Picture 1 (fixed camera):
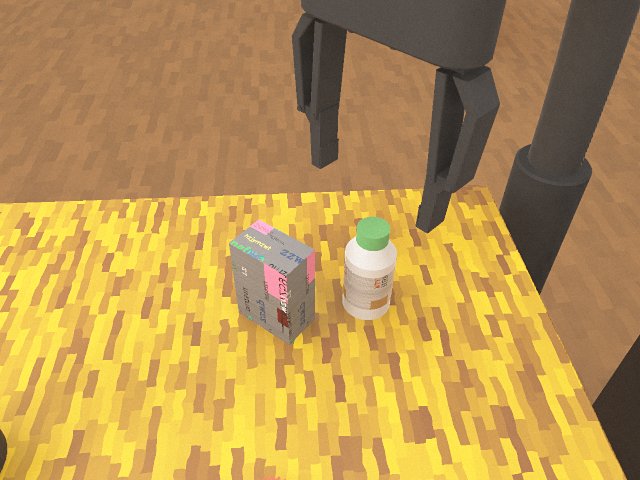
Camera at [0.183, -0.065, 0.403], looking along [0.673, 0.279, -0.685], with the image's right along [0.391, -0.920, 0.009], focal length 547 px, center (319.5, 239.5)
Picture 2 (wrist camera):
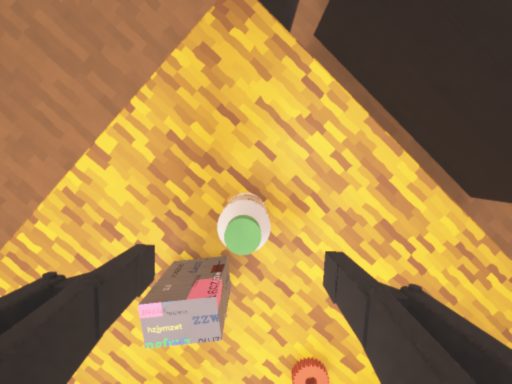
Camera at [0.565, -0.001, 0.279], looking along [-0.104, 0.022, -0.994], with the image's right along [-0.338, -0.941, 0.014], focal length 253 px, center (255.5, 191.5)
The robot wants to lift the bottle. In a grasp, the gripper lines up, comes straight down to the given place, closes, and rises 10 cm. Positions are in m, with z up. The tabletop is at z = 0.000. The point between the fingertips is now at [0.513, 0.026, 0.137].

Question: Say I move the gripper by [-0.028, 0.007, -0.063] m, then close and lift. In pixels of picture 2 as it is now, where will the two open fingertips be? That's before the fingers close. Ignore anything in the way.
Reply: [188, 266] and [305, 270]

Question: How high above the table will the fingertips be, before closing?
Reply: 0.075 m

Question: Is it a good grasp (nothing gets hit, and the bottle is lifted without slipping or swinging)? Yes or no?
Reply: No

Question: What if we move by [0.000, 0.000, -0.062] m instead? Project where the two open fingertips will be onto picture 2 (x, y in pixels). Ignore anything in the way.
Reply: [184, 233] and [302, 238]

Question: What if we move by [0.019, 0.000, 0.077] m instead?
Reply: [16, 306] and [381, 317]
